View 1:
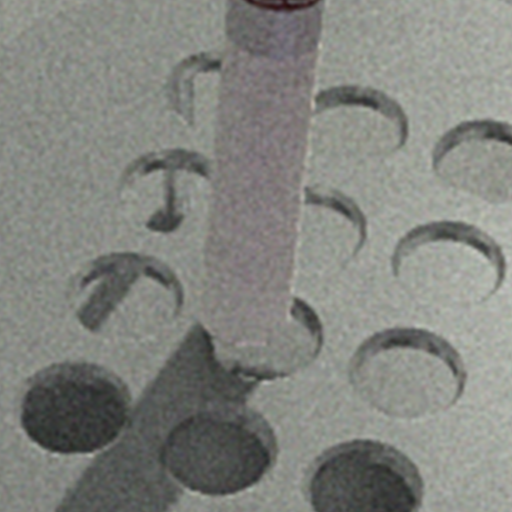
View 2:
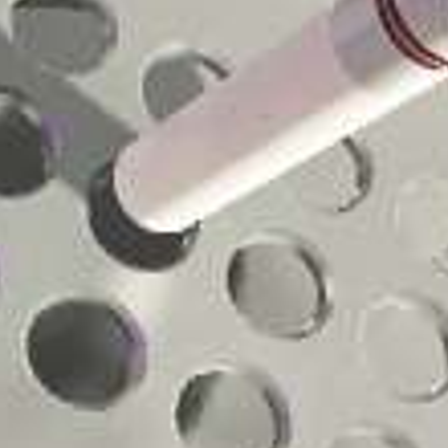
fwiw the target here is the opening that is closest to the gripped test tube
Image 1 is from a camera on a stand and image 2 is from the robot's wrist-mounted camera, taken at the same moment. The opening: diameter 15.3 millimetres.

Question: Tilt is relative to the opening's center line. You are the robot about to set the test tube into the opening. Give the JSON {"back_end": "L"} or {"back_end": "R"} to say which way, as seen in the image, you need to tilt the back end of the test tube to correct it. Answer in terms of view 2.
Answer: {"back_end": "L"}

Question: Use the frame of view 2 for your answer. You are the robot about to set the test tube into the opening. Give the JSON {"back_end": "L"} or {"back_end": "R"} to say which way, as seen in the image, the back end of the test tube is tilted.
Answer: {"back_end": "R"}

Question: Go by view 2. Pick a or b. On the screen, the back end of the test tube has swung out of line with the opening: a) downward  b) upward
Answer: a

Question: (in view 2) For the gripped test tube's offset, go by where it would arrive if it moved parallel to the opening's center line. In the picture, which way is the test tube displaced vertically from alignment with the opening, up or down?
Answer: Up
